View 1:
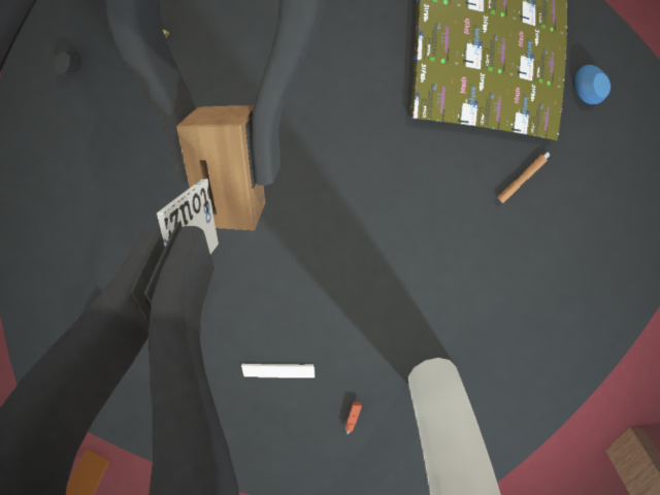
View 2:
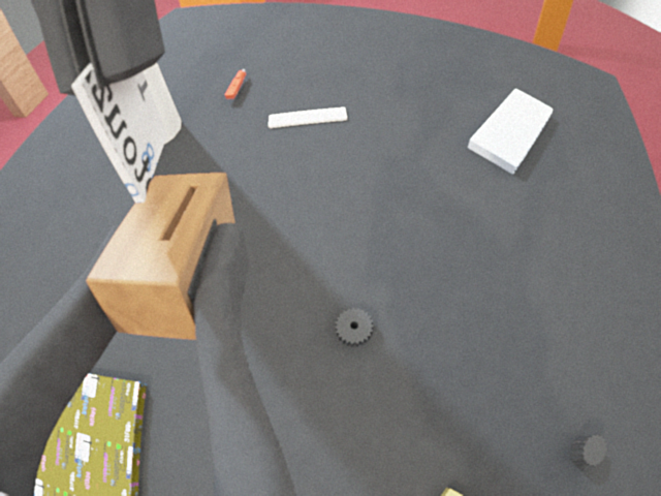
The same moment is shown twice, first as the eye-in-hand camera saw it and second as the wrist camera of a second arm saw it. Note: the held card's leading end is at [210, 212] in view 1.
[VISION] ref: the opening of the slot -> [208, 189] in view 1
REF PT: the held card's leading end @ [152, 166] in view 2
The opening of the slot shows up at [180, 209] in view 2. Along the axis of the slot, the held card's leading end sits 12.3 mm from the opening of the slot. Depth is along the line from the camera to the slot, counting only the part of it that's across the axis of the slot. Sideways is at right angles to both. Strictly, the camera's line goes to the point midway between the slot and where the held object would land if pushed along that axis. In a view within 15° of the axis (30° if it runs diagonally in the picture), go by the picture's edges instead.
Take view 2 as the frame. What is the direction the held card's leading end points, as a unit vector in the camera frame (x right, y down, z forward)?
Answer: [0.01, 0.55, 0.84]
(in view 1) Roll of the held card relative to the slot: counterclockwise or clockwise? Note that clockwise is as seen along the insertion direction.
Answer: counterclockwise
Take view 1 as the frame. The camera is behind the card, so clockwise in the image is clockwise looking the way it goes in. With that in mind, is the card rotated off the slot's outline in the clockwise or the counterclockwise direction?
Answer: It's rotated off in the counterclockwise direction.
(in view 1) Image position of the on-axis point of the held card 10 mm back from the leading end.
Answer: [199, 223]
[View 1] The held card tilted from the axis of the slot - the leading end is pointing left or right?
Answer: right
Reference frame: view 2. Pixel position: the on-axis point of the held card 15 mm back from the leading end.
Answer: [130, 118]
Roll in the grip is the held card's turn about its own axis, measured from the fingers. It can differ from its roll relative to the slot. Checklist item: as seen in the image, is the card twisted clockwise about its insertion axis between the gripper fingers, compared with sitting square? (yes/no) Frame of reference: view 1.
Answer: No
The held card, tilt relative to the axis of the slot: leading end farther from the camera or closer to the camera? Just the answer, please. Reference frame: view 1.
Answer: farther
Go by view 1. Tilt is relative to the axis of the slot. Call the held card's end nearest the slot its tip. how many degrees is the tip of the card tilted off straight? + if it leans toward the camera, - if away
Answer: -13°
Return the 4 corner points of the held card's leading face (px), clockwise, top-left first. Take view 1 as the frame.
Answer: [202, 179], [207, 178], [218, 243], [213, 243]
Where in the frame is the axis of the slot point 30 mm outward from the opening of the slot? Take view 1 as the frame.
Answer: [175, 242]
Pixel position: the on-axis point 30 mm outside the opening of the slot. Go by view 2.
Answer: [154, 97]
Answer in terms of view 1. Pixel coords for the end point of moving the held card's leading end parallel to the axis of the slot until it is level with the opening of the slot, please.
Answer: [221, 192]
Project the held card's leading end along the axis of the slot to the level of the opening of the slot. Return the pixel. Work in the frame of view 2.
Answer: [164, 206]
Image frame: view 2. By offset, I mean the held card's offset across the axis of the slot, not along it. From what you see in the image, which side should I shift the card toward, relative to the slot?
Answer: The right
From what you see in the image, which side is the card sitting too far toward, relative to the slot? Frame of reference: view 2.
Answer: The left
